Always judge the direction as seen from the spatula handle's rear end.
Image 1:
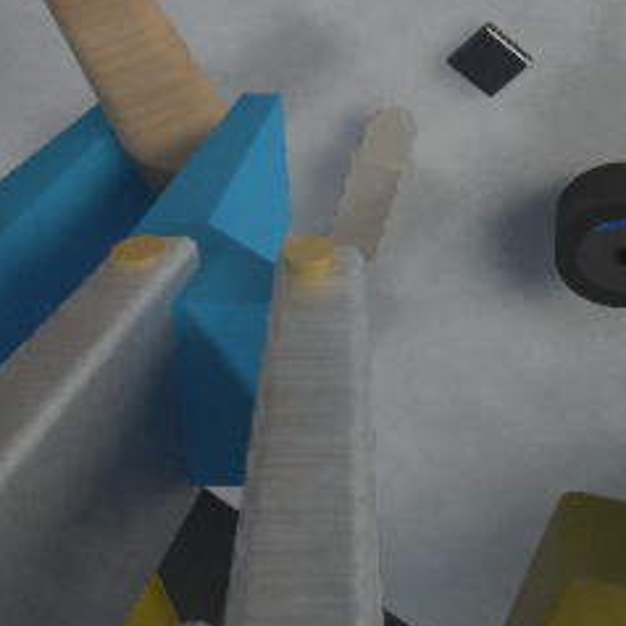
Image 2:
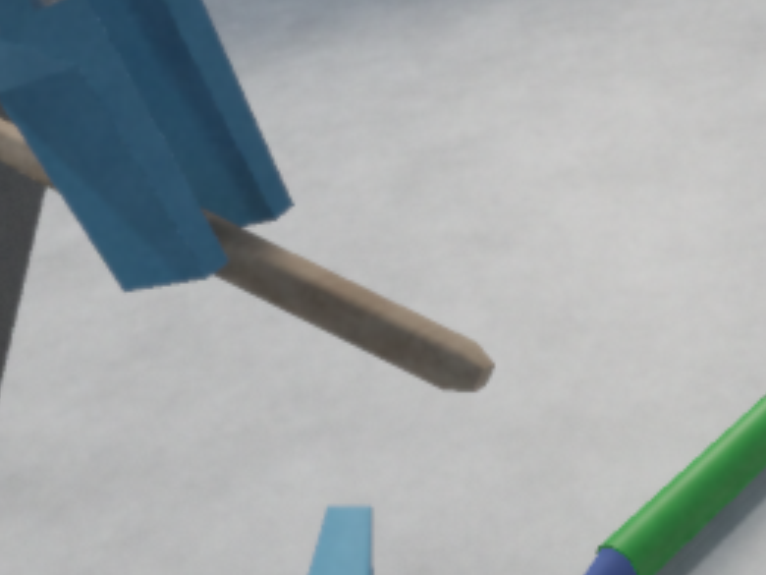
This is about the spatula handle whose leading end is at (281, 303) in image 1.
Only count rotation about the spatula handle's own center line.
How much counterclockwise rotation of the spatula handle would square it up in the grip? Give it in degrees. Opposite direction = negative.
-27
